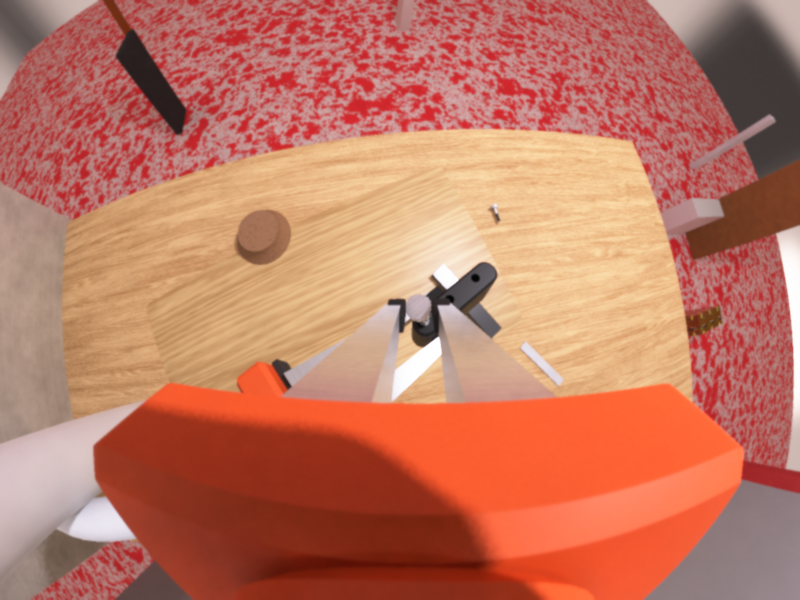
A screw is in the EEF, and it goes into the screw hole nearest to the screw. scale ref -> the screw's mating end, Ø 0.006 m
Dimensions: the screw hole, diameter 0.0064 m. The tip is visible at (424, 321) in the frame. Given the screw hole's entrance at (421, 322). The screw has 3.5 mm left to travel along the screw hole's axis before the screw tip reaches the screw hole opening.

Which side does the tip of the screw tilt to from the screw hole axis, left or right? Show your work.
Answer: Tip at (424, 321)
30 mm back along its center line: (418, 307)
If it were straight, that would be at (427, 307)
The difference has a component of 8.6 px left
At about 1.87 px/mm, that's 8.6 / 1.87 = 4.6 mm
Its back end leans asin(4.6 / 30) = 9° that way, so its tip points right
Answer: Right
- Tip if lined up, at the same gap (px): (422, 320)
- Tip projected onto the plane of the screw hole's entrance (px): (424, 322)
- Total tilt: 9 deg
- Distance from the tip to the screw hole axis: 1.6 mm
